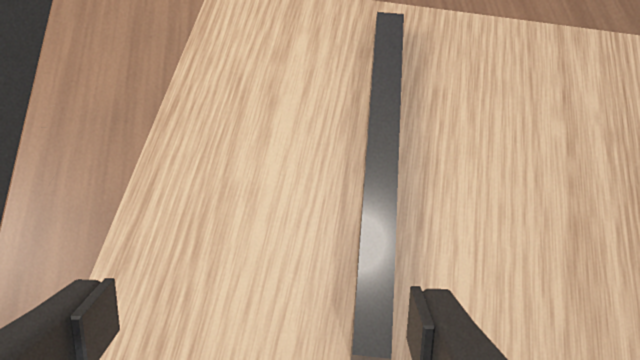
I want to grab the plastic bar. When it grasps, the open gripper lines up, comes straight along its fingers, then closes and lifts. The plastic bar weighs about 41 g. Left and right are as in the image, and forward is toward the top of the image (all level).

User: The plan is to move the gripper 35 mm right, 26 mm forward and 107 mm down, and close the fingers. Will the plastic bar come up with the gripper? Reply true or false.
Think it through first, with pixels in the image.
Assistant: Open fingertips: [291, 308] and [443, 312]
Their height above the table: 6 mm
Way in: clear.
The fingers overlap it by 18 mm from their tips.
Width at the pads: 17 mm
Once gripped, the pads press on it head-on.
Weight: about 41 g
Center of mass: [381, 160]
The pads can hold that.
Answer: true

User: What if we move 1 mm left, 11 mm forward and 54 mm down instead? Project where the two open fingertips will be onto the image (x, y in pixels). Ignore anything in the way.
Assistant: [178, 313] and [378, 318]
